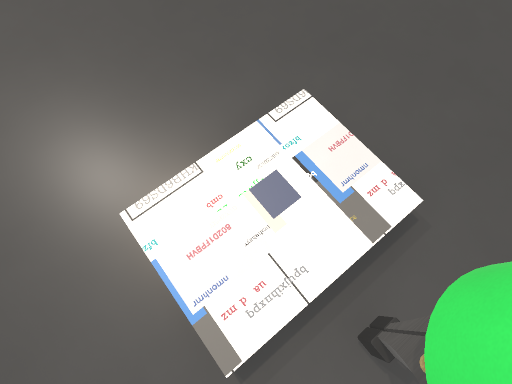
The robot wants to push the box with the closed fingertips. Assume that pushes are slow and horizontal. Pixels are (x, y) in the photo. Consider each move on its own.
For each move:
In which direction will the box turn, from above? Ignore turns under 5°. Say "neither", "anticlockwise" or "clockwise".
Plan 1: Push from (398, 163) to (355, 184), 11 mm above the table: neither
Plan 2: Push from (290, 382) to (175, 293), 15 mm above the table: clockwise
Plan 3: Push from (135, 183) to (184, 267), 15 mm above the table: anticlockwise
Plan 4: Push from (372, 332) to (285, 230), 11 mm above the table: neither
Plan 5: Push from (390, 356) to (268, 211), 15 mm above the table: neither
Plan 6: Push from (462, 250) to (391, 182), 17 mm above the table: anticlockwise
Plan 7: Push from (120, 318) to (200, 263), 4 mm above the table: neither
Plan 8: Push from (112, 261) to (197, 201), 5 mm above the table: clockwise
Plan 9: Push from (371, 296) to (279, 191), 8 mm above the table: anticlockwise
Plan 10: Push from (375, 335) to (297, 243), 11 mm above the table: neither
